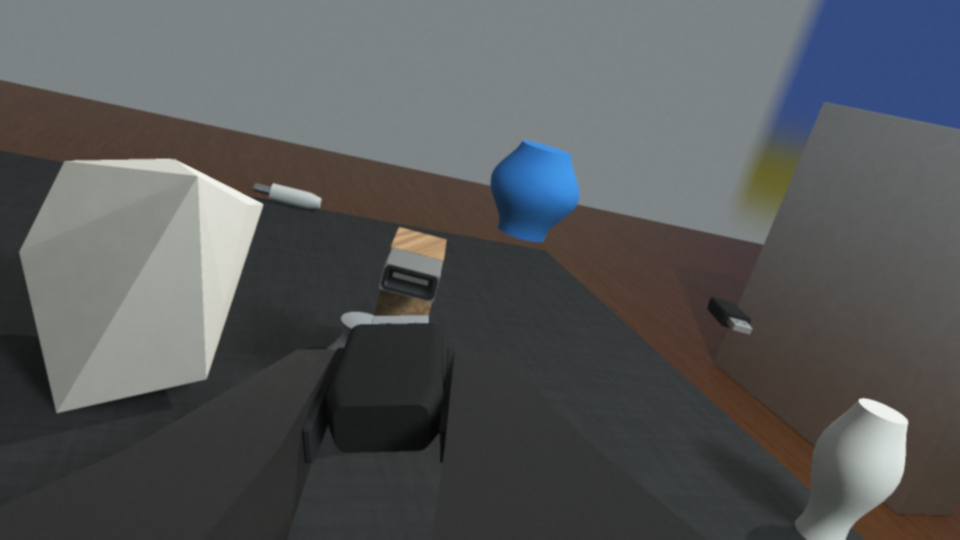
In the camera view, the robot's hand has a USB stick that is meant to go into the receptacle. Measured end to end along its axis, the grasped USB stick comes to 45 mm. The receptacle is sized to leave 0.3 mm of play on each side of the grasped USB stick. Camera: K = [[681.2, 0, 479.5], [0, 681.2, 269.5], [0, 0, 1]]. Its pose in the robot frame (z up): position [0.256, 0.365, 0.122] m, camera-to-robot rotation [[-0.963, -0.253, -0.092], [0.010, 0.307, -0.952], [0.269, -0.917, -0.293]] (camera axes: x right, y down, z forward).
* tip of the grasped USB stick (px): (401, 325)
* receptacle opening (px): (409, 282)
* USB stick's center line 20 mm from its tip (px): (394, 362)
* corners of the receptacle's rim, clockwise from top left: (388, 268), (434, 280), (430, 297), (384, 285)
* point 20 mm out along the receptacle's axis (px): (402, 309)
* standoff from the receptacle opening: 34.8 mm
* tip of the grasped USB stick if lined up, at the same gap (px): (395, 334)
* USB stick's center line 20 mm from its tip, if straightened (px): (390, 365)
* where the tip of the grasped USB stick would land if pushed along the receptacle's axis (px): (414, 274)
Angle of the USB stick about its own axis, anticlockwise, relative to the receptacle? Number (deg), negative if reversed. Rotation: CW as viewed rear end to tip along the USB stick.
16
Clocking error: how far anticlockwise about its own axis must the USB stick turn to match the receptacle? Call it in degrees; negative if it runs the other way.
-16
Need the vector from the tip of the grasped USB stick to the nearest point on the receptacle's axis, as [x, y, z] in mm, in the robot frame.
[0.7, 0.0, -2.5]
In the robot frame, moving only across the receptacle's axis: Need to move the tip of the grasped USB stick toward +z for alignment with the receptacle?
no
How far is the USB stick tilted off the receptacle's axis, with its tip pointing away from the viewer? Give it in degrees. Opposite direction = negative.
2
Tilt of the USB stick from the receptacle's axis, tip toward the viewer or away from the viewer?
away
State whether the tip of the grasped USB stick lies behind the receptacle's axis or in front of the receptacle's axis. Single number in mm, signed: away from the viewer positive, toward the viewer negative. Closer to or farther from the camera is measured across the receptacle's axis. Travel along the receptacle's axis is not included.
-2.5
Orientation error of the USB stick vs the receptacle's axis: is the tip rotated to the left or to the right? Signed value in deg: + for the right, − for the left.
-1
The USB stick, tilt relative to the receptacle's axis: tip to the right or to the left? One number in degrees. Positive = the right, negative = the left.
-1
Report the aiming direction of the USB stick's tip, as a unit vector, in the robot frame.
[0.03, -1.00, -0.04]
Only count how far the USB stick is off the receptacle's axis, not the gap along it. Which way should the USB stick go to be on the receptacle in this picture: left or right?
left
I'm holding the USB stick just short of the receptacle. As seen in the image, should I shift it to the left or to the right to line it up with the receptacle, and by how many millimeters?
To the left, 0.7 mm
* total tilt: 3°
